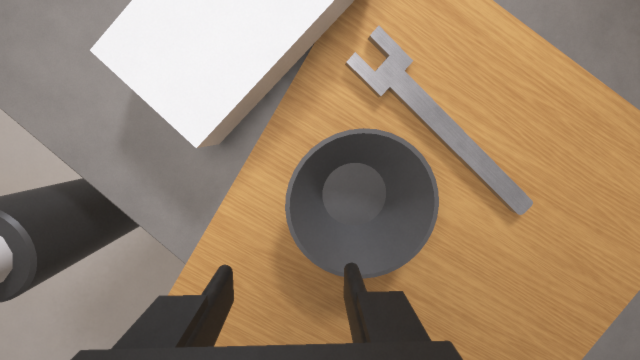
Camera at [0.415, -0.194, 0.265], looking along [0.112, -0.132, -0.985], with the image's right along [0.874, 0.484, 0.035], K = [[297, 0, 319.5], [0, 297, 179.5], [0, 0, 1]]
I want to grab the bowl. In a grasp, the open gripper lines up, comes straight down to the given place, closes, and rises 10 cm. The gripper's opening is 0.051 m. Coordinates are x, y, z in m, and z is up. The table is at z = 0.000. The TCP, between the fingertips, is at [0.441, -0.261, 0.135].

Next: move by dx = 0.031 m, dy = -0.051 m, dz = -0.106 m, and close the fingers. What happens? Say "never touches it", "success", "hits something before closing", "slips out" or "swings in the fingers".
never touches it

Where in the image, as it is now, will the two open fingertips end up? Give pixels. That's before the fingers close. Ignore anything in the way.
[271, 284] and [330, 282]

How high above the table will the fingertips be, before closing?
0.029 m

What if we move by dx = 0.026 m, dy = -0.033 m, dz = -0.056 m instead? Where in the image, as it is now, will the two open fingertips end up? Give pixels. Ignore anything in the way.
[267, 297] and [343, 296]

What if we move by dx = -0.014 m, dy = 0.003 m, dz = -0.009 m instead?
[215, 256] and [319, 255]

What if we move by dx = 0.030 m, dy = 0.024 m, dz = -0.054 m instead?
[313, 231] and [391, 230]

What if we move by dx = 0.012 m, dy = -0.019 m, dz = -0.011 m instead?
[244, 313] and [342, 311]
